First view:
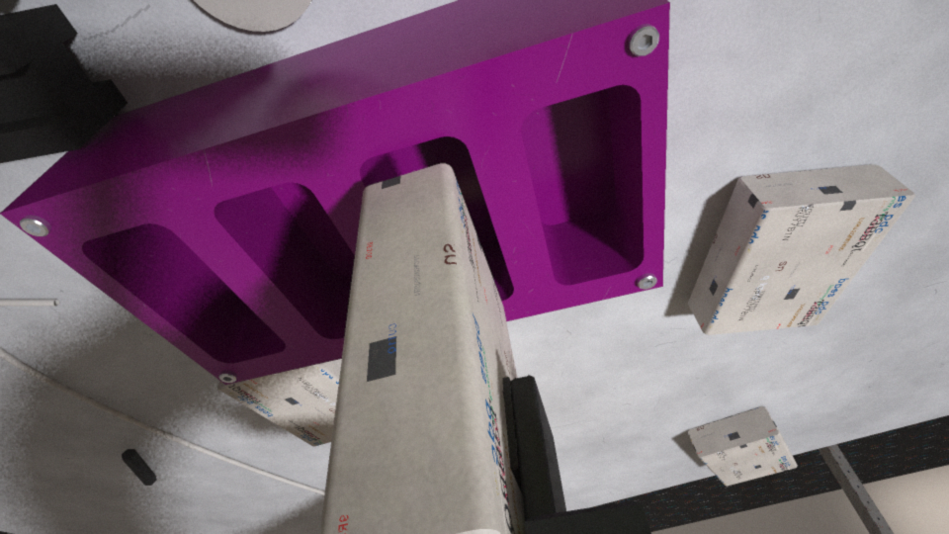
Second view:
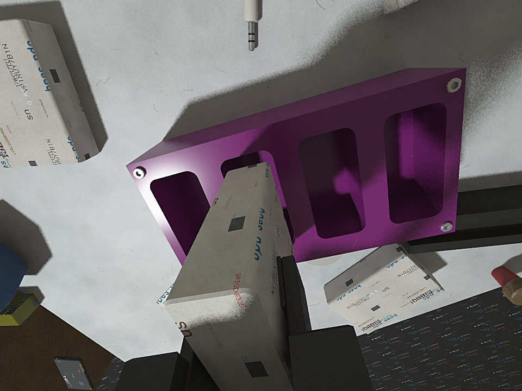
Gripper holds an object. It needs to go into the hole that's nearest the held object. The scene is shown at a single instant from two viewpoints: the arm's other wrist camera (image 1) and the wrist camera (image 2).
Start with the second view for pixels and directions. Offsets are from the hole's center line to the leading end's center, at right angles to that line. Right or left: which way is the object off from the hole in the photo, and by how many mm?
Right, 1.3 mm

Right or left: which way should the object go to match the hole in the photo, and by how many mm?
Left, 1.3 mm

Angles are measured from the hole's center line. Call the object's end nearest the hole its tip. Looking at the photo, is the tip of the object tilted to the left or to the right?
To the right.
